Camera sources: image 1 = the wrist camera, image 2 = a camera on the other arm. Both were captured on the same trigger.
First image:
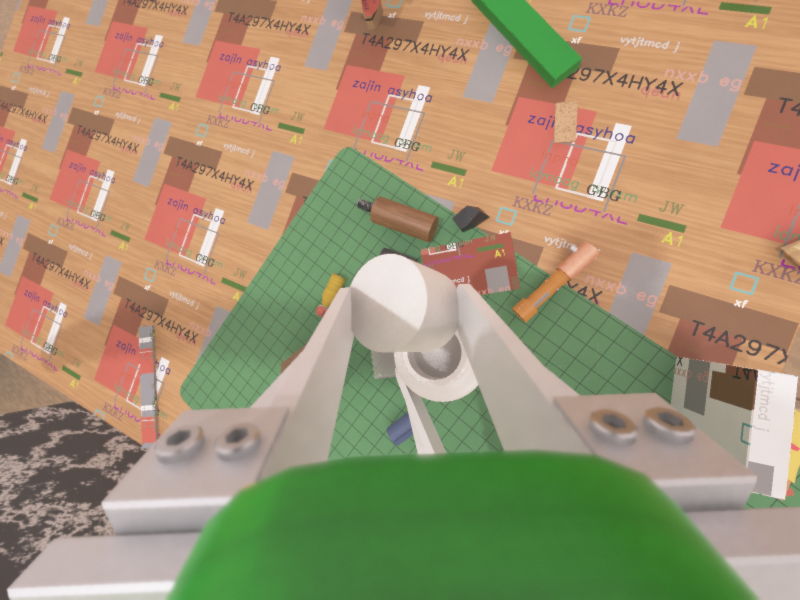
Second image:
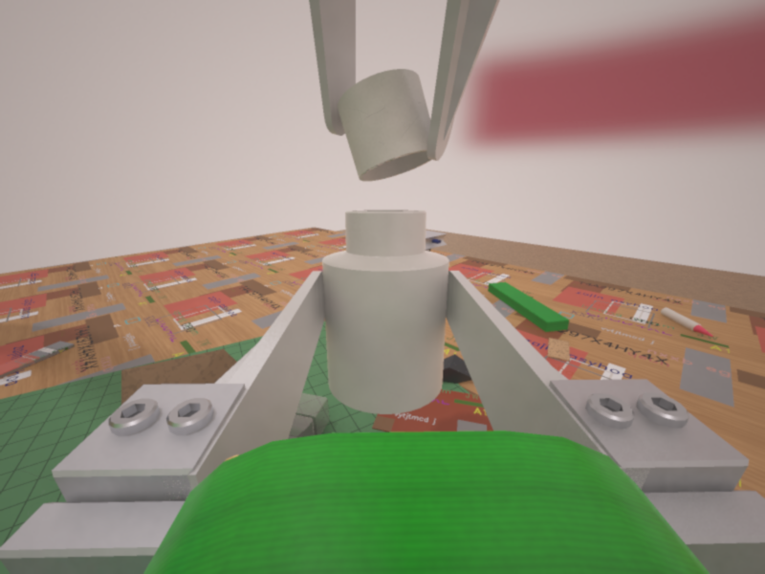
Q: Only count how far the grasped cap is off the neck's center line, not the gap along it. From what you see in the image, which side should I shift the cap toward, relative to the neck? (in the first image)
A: The right
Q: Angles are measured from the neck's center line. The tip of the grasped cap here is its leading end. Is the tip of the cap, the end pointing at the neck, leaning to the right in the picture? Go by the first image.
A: Yes
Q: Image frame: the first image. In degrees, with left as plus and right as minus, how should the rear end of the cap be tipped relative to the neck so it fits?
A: -18°
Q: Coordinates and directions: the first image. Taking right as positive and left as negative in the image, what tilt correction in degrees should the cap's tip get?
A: -18°
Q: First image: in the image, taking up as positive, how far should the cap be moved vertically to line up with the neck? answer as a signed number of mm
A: -17.9 mm
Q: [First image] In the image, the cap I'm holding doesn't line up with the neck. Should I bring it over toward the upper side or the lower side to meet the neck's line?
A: lower
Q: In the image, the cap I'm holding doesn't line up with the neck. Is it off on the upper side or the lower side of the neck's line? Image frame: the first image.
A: upper
